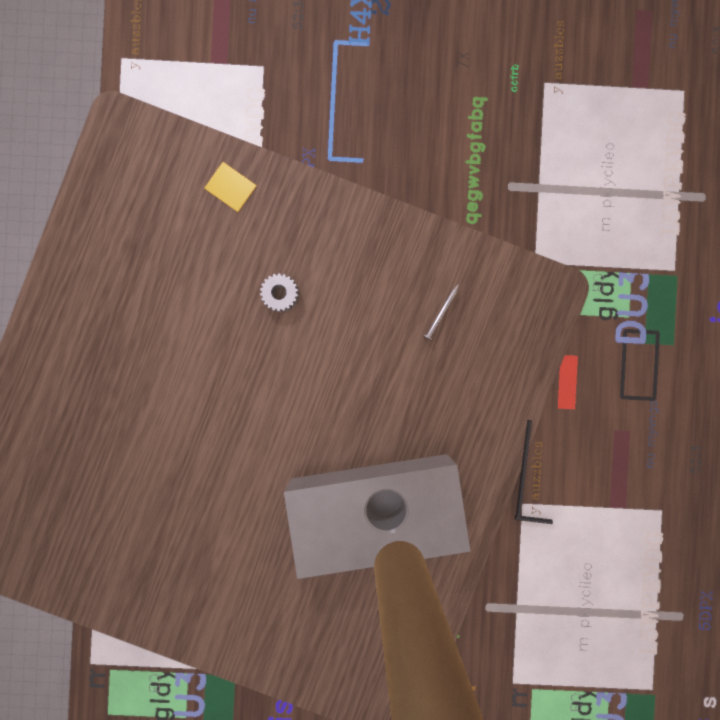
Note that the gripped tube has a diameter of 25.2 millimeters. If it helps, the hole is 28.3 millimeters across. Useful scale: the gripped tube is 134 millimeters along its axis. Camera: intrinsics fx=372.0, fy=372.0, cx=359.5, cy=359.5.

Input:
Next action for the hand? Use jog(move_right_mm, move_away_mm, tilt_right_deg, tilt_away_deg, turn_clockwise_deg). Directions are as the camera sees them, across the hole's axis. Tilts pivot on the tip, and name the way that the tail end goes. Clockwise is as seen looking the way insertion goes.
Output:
jog(-1.3, 5.2, -1, 0, 0)
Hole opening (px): [386, 511]
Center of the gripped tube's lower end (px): [399, 566]
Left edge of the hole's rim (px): [366, 515]
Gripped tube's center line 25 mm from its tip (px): [407, 599]
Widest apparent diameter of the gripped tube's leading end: 52 px
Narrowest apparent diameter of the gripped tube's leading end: 50 px
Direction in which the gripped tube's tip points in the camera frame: [-0.03, -0.01, 1.00]
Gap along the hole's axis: 79.0 mm
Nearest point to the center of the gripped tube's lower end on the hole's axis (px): [399, 577]
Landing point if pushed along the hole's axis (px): [386, 503]
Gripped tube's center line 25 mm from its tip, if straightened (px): [406, 599]
